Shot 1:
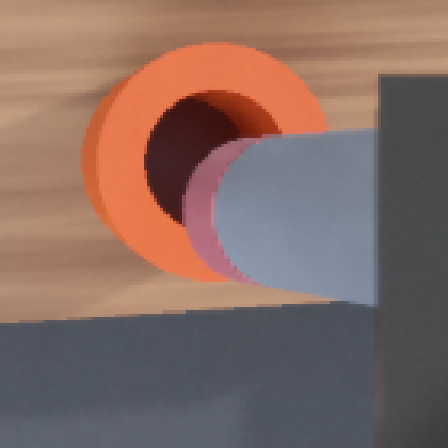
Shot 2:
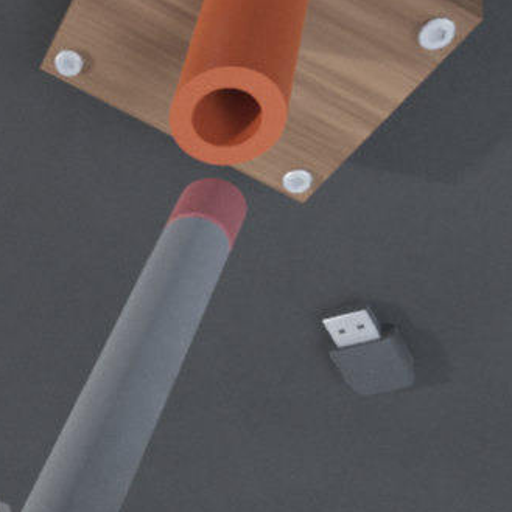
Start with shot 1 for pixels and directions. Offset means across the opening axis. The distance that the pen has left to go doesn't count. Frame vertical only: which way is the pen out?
Toward the bottom
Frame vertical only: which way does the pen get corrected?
Toward the top
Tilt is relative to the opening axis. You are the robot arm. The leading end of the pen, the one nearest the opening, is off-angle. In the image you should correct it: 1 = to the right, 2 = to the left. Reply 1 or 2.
1
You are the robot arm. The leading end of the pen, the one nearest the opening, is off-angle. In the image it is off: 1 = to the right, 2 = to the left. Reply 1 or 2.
2
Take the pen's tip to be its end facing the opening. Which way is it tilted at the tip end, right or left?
left
